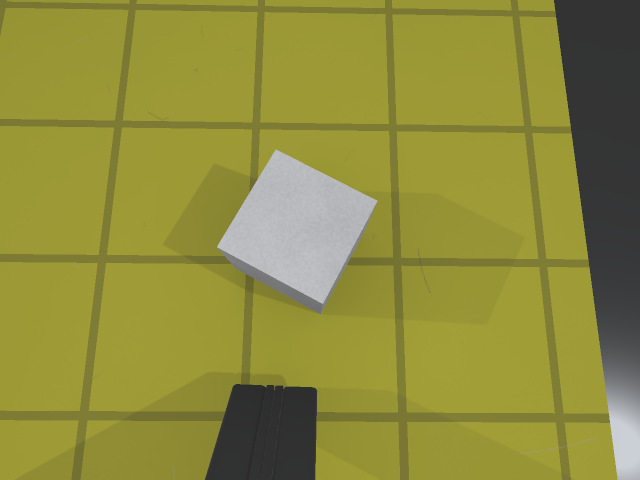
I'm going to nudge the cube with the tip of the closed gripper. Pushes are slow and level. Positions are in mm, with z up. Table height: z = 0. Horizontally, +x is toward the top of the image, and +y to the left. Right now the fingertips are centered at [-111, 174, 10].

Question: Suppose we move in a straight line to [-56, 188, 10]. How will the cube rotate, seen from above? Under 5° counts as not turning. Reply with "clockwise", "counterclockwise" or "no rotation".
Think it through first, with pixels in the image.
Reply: The push goes from [274, 405] to [233, 220].
In the image, it goes mostly up.
The center of mass is at [299, 237]. Projected to the push's height, it's at [300, 242].
The push's line passes left of the center of mass.
Pushing up, left of the center of mass, turns it clockwise.
Answer: clockwise

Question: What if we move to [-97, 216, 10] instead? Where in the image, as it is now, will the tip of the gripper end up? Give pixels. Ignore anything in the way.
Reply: [132, 354]
